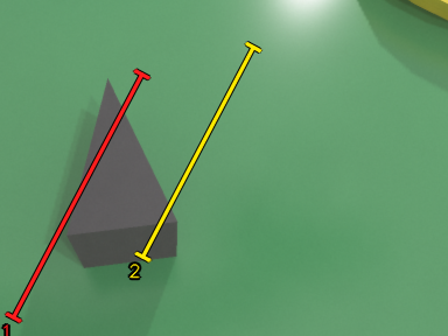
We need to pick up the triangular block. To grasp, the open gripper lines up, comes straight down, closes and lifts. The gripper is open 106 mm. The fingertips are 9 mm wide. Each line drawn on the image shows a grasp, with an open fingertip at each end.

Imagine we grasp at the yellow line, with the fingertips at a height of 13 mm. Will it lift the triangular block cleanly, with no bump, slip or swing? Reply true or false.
false
